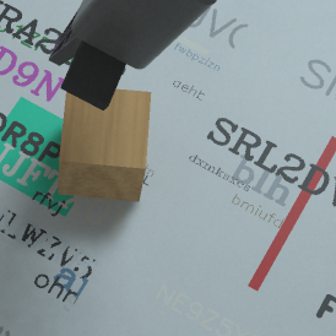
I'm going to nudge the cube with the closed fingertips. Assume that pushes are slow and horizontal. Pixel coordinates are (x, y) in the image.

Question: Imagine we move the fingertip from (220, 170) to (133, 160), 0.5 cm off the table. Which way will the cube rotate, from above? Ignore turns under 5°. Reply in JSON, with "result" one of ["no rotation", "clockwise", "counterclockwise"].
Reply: {"result": "no rotation"}
